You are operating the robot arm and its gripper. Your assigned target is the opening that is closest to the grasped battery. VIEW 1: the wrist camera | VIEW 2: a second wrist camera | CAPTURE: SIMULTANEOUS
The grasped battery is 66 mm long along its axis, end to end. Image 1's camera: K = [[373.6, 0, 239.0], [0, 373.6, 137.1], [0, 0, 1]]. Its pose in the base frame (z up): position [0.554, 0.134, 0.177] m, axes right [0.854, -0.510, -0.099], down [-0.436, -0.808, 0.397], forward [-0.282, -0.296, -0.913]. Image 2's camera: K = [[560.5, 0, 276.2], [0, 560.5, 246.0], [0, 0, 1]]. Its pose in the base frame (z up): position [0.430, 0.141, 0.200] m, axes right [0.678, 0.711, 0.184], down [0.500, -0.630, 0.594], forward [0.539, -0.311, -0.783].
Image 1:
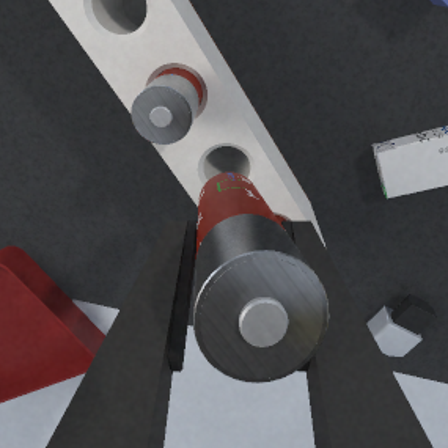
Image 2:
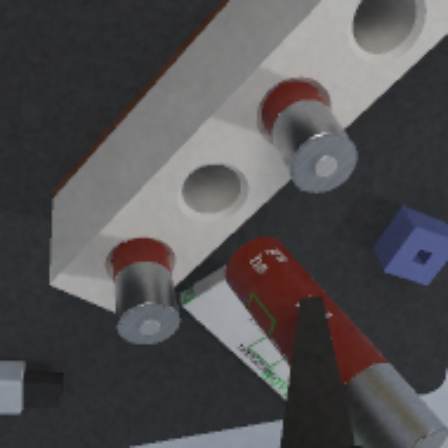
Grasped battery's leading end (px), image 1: (228, 201)
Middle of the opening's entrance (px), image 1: (226, 170)
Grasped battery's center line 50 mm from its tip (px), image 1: (248, 271)
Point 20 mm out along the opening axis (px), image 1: (224, 195)
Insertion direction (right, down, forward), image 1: [0.00, -0.34, 0.94]
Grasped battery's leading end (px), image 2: (253, 262)
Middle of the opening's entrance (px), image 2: (212, 193)
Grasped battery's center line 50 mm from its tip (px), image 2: (369, 402)
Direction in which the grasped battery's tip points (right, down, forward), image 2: [-0.53, -0.60, 0.60]
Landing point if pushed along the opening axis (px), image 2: (229, 192)
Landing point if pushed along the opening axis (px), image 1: (231, 158)
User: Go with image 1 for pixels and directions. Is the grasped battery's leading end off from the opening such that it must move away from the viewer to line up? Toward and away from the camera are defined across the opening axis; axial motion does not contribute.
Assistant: Yes
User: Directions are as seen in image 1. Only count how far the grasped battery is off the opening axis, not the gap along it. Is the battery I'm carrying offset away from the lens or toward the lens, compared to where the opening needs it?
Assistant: It's offset toward the lens.
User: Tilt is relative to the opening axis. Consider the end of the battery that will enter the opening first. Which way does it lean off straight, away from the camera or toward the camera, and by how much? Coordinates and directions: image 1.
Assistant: Away from the camera, 16°
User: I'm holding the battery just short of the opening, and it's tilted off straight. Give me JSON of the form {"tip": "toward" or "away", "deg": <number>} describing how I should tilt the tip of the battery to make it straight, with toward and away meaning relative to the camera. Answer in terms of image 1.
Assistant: {"tip": "toward", "deg": 16}
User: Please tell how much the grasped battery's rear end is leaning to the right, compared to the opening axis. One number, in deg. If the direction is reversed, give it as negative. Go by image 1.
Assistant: +4
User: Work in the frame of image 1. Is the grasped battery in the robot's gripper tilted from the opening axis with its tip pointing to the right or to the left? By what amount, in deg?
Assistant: Left, 4°
